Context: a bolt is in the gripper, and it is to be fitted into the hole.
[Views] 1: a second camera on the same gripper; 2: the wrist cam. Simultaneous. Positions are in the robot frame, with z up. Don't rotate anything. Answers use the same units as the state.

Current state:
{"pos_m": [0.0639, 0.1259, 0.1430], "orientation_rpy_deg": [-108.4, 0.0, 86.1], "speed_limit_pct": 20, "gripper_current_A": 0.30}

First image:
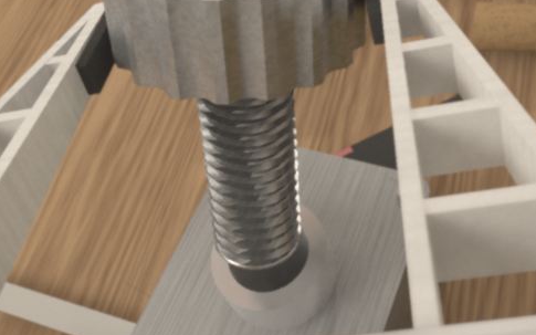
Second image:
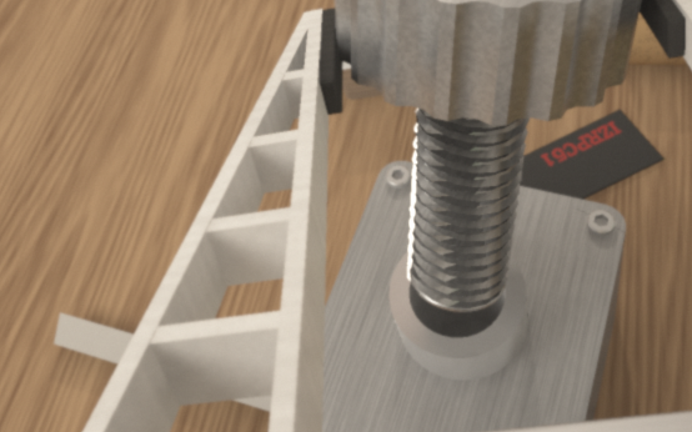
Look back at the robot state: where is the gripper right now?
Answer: [0.0639, 0.1259, 0.1430]
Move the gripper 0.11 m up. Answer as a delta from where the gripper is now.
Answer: [0.0000, 0.0000, 0.1100]
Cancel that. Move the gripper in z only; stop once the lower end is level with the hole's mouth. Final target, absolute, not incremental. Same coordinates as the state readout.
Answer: [0.0639, 0.1259, 0.1311]
